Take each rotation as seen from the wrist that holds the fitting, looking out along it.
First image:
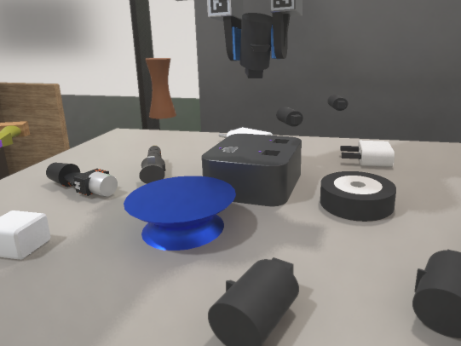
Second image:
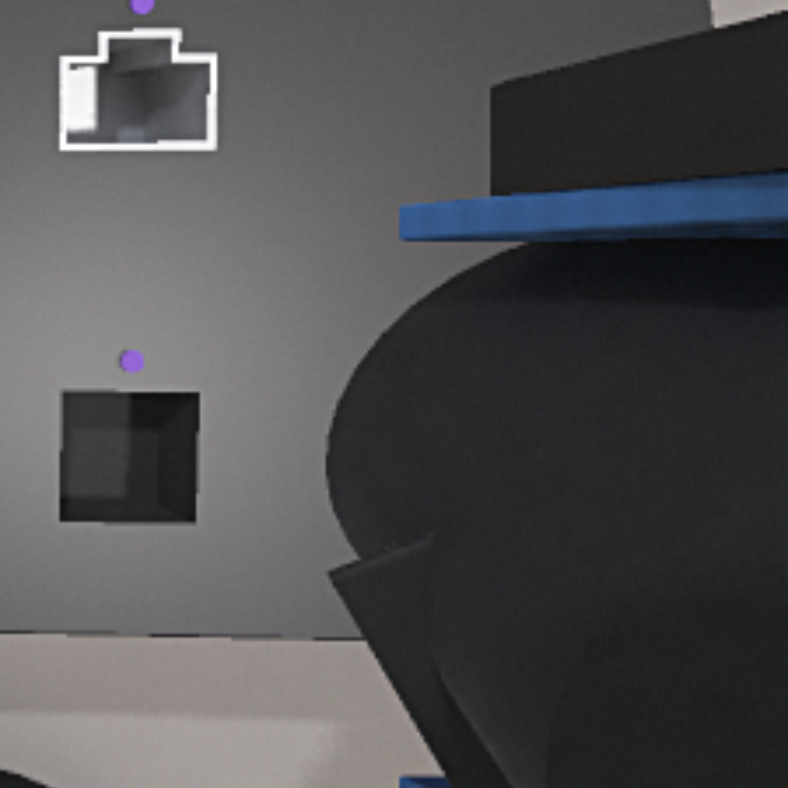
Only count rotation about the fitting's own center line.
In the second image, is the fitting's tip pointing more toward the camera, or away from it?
Away
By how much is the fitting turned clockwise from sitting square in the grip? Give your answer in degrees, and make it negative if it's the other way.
-28.4
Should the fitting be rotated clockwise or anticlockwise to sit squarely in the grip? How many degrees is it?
28.4° clockwise
